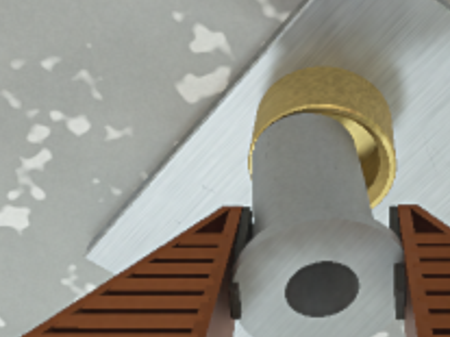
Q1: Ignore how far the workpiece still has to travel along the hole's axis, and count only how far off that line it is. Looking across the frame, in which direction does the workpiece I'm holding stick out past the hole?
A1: To the left.
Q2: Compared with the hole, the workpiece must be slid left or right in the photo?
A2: Right
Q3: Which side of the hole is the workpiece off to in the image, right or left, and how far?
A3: Left, 3.7 mm
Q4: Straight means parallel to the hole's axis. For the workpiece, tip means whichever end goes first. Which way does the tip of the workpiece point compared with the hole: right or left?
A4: Left
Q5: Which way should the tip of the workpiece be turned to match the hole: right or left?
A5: Right
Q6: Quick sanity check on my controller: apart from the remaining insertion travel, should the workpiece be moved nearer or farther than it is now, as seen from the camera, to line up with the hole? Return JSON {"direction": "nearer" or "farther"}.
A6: {"direction": "farther"}
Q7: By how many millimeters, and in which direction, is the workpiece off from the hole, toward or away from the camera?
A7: 3.8 mm toward the camera
